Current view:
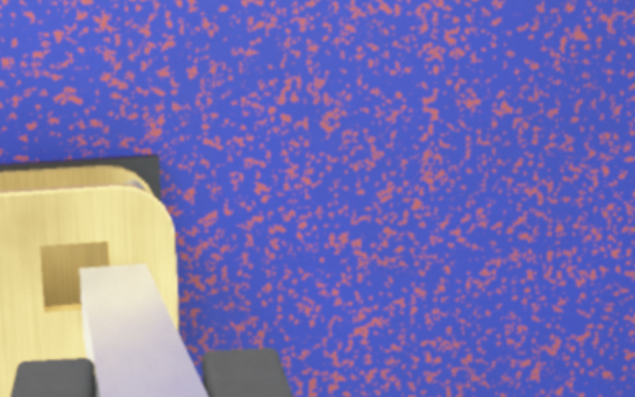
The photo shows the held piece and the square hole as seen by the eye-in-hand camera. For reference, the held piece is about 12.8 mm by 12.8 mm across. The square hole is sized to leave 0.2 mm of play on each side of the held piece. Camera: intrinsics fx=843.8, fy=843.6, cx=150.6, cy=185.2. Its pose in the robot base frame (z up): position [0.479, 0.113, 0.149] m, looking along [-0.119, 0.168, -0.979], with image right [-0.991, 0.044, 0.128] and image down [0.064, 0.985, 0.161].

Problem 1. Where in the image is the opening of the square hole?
[76, 276]
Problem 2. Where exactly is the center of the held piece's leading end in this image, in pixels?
[114, 297]
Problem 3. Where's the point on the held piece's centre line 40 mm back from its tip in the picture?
[136, 375]
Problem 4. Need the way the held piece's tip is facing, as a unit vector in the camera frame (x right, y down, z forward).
[-0.12, -0.16, 0.98]
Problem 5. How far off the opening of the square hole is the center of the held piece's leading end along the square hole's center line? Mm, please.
0.2 mm
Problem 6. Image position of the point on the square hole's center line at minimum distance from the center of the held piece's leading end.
[76, 277]
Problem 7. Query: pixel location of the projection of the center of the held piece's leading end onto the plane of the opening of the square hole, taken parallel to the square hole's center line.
[114, 296]
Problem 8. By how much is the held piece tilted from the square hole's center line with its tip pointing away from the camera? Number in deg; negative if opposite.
0
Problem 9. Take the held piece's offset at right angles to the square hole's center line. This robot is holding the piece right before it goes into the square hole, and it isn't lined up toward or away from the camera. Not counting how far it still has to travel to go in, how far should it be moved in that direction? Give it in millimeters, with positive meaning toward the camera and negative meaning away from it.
+5.7 mm
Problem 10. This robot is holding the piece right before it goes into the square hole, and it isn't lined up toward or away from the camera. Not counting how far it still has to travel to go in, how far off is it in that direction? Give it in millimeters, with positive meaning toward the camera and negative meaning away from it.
-5.7 mm
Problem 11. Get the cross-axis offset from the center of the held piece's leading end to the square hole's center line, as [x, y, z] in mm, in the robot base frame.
[7.0, -4.6, 0.0]
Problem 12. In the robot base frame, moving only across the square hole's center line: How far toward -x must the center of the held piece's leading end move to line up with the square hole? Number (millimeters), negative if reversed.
-7.0
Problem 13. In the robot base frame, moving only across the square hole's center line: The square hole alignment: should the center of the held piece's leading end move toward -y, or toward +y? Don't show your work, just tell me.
-y
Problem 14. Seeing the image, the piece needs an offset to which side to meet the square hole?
The left
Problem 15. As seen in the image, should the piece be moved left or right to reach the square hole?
Left
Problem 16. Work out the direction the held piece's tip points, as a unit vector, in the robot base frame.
[0.00, 0.00, -1.00]
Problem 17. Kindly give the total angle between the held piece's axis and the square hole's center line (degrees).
0°
